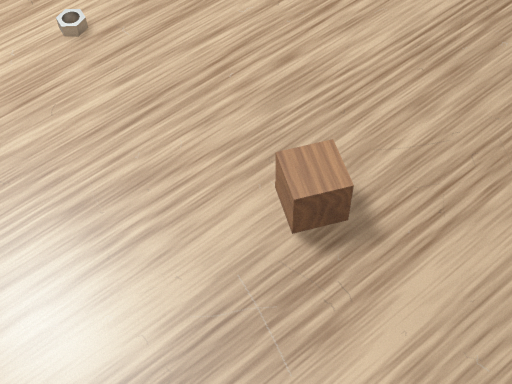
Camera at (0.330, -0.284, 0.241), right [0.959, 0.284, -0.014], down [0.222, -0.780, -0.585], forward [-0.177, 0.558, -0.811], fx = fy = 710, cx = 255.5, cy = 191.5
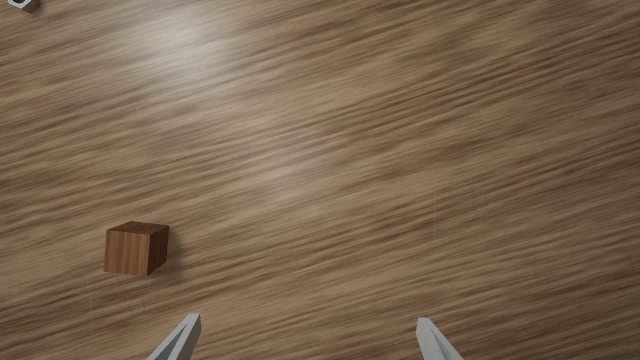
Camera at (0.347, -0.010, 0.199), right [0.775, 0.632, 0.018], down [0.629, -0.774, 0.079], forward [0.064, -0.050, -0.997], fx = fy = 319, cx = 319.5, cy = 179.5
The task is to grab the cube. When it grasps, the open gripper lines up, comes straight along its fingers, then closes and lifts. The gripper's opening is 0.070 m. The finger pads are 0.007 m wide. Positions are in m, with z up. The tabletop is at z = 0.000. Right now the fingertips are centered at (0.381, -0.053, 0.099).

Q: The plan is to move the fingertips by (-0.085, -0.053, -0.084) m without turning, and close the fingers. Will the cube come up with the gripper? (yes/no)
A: yes

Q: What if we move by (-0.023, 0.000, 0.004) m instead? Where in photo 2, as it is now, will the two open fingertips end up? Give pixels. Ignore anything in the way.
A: (135, 283) and (364, 288)

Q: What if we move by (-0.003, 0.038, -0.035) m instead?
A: (279, 207) and (442, 211)

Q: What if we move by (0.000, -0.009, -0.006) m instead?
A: (191, 331) and (394, 335)

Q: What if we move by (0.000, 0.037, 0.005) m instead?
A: (269, 238) and (499, 244)
